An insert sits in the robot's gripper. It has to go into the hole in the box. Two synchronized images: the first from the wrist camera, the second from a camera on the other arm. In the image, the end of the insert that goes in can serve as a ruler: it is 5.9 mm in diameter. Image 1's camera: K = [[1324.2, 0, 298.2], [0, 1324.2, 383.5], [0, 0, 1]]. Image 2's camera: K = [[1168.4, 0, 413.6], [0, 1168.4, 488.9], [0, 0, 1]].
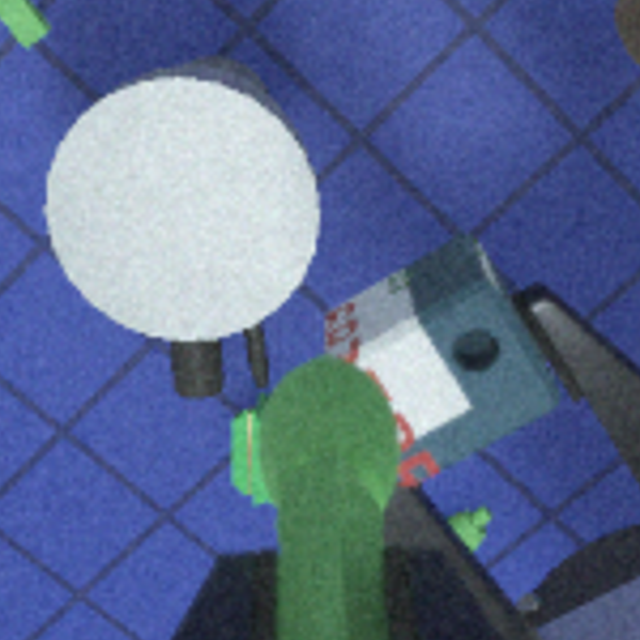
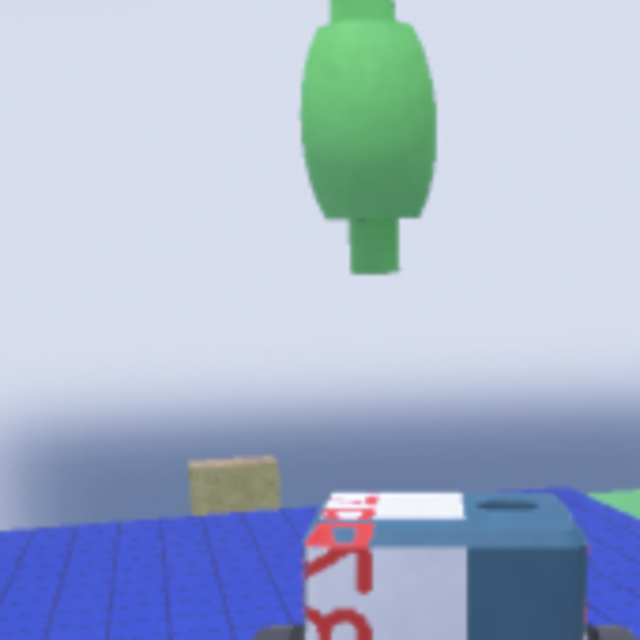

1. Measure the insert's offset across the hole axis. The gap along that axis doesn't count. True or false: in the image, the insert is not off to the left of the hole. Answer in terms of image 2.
False
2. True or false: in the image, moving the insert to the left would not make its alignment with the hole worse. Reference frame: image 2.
False
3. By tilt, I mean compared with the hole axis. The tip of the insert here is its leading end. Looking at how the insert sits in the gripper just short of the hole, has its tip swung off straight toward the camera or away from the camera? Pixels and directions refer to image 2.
Its tip has swung 3° away from the camera.
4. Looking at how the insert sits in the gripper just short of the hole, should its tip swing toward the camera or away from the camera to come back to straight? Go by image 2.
Its tip should swing 3° toward the camera.
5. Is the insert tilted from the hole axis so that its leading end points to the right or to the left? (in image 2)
right
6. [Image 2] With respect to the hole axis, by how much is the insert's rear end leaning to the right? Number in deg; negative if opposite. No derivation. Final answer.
-2
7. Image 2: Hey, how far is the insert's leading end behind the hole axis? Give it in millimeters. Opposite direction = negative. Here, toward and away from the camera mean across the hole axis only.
17.6
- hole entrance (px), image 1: (476, 351)
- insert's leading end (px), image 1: (326, 375)
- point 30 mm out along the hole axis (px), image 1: (507, 447)
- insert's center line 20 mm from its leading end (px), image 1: (329, 458)
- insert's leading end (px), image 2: (375, 273)
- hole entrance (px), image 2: (507, 504)
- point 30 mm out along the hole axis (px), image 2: (510, 216)
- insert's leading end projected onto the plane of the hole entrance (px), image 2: (377, 478)
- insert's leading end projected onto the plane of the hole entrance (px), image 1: (322, 303)
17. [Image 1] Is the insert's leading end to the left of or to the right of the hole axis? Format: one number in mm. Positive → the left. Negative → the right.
19.9
